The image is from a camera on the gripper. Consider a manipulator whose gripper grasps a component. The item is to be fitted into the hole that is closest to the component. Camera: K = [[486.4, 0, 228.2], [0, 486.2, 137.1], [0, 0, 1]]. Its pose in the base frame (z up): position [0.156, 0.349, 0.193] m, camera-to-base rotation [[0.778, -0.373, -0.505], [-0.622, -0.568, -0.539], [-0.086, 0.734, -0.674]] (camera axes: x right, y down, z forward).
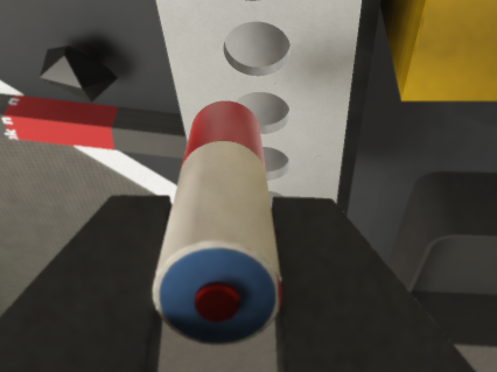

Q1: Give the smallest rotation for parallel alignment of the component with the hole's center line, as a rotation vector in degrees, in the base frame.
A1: [18, -19, 0]

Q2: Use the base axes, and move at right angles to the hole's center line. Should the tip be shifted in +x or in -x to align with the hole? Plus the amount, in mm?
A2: +x, 4.4 mm

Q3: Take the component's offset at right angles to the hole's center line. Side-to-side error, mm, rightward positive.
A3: -5.1 mm

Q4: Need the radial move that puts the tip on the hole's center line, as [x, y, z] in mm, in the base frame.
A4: [4.4, -2.7, 0.0]

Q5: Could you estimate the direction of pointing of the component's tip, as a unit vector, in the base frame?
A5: [-0.32, -0.30, -0.90]

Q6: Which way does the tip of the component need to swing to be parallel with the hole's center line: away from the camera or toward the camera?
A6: toward

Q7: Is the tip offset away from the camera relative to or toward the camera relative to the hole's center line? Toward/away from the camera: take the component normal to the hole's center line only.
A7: away

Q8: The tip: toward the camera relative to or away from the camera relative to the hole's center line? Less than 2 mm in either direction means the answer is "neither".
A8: neither

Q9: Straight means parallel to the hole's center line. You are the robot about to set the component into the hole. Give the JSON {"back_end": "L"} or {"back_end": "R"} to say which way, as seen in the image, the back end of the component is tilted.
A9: {"back_end": "R"}

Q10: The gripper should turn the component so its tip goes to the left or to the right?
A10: So the tip goes to the right.
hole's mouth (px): [256, 50]
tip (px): [225, 133]
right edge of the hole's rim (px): [290, 53]
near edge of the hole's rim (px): [260, 21]
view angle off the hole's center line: 37 degrees
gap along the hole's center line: 27.5 mm
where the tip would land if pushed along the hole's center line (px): [235, 51]
